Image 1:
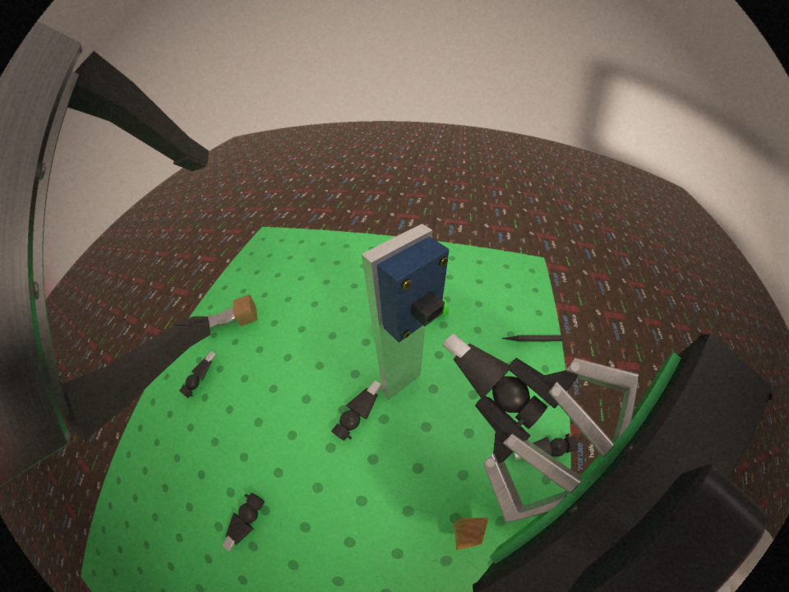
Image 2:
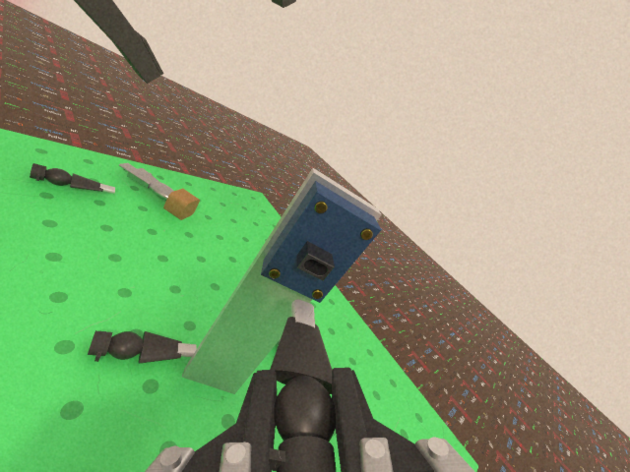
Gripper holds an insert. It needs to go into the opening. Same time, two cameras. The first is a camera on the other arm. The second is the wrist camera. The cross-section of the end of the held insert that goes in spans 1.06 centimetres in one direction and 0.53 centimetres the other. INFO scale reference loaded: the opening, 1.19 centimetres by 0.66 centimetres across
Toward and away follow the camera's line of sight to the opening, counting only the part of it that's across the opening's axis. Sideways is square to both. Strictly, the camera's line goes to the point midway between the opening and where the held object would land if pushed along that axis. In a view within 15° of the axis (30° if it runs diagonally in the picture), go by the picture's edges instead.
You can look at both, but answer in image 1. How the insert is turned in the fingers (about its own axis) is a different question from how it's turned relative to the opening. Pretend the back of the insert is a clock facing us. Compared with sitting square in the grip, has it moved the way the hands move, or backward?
It has moved the way the hands move, 26°.
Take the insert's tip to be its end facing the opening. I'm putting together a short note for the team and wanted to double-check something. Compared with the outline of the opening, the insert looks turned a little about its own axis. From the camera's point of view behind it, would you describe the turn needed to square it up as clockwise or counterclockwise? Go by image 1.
Clockwise
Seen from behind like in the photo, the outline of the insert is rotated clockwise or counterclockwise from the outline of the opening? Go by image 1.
counterclockwise
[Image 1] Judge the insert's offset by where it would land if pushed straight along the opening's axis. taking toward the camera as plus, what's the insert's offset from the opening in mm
-13.3 mm
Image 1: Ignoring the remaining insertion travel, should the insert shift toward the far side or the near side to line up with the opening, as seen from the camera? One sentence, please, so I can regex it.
It should shift toward the near side.
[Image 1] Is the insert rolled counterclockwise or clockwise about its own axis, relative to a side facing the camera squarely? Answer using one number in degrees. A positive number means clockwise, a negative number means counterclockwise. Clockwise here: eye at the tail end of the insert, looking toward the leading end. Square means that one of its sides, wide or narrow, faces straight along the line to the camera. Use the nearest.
23
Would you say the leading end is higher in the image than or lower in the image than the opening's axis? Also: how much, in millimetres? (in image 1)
lower, 6.0 mm
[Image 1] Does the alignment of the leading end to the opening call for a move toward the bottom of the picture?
no
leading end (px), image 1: (448, 339)
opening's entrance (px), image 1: (435, 314)
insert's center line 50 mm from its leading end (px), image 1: (512, 395)
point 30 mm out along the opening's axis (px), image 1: (474, 348)
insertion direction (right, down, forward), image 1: [-0.63, -0.56, 0.54]
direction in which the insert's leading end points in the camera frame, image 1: [-0.63, -0.56, 0.54]
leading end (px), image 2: (302, 305)
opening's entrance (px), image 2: (315, 267)
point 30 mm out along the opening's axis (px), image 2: (320, 312)
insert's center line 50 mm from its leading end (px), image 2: (305, 415)
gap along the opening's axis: 11.2 mm
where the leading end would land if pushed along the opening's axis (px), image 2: (302, 290)
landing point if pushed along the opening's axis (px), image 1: (435, 328)
